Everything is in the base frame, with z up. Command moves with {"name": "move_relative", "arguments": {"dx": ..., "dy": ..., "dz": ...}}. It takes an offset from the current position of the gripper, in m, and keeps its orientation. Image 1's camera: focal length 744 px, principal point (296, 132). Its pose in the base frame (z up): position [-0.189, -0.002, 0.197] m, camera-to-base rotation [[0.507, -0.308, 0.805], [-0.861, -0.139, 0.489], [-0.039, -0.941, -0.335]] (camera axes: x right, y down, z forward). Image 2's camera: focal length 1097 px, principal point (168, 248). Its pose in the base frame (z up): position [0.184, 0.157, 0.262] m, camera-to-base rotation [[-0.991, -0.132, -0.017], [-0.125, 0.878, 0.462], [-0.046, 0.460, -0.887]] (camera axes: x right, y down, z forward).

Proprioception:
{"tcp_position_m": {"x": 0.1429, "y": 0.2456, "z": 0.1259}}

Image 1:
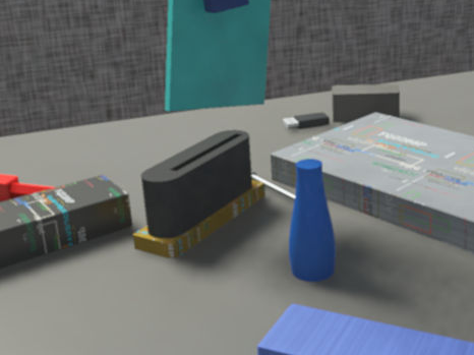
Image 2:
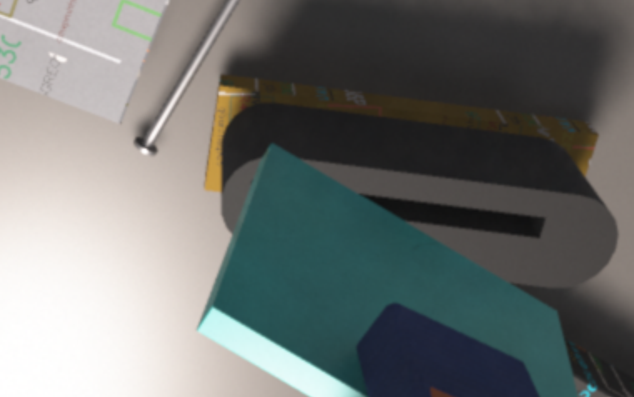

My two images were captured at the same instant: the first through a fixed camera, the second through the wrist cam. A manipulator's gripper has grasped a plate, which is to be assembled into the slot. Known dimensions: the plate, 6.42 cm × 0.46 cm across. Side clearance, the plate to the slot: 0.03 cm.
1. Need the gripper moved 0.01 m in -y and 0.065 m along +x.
{"name": "move_relative", "arguments": {"dx": 0.0650, "dy": -0.0100, "dz": 0.0000}}
